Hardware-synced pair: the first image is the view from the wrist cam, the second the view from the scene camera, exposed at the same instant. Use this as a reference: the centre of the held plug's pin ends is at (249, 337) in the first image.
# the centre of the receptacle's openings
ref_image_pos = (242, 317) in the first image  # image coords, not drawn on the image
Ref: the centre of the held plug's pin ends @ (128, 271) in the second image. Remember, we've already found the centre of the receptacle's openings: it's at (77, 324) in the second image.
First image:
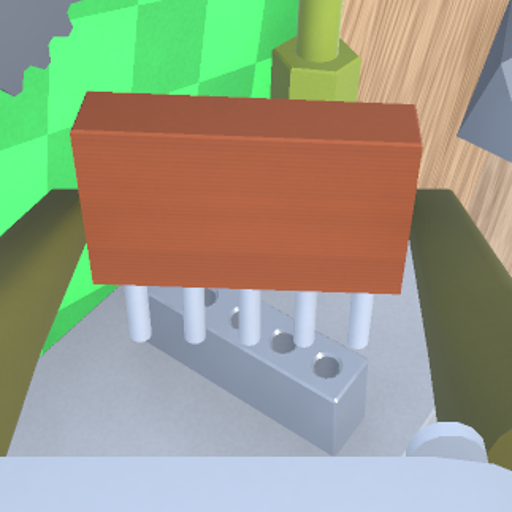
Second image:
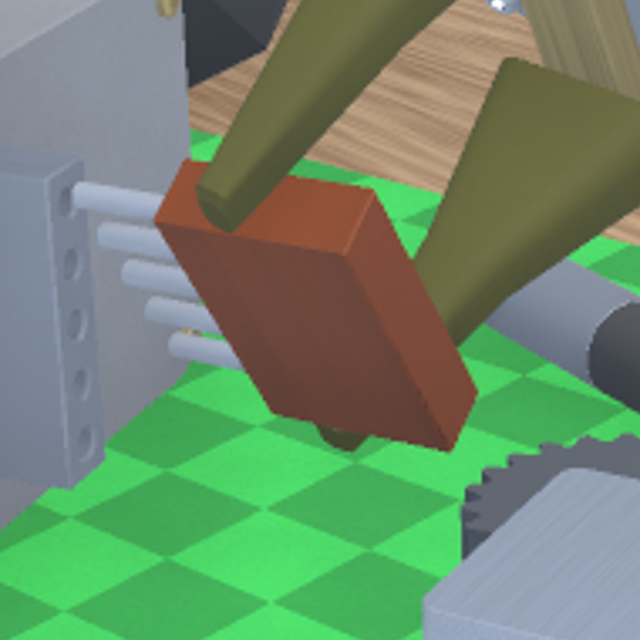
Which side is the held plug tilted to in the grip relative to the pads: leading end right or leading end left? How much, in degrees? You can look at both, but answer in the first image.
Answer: Left, 3°
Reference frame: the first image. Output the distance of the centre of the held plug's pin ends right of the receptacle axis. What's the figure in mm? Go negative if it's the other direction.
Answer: 0.7
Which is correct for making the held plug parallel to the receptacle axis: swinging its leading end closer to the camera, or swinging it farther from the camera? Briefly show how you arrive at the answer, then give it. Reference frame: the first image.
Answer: If it were straight, the held plug would be seen about 37° from end-on
It's seen about 42° from end-on
Its tail end leans 42 - 37 = 5° farther from the camera, so its leading end points closer to the camera
Answer: Farther
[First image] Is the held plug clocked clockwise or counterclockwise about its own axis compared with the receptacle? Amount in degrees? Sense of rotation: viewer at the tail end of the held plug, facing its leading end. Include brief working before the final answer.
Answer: Across its leading end, its midline runs from (130, 333) to (367, 341)
Matched to the receptacle, that would run from (161, 286) to (348, 394)
So it's rolled about 34° counterclockwise
Answer: Counterclockwise, 34°
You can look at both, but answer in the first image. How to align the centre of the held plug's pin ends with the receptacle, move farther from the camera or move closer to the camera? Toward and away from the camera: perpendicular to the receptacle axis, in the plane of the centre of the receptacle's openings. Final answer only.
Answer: Farther
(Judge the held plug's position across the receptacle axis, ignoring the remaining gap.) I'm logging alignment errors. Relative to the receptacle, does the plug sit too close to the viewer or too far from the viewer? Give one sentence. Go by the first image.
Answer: It sits too close to the viewer.
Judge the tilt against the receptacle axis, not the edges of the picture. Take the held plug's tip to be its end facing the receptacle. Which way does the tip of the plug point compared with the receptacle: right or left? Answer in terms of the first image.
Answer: Left
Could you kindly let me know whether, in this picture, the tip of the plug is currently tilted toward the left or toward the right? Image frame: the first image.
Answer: The tip is tilted toward the left.
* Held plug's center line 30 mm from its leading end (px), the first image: (249, 177)
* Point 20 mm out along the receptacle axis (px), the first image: (233, 229)
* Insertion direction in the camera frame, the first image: [0.01, 0.75, 0.67]
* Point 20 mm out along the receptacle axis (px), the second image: (224, 347)
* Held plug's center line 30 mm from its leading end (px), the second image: (343, 312)
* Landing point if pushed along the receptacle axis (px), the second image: (94, 267)
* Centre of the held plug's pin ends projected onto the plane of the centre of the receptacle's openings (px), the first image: (251, 356)
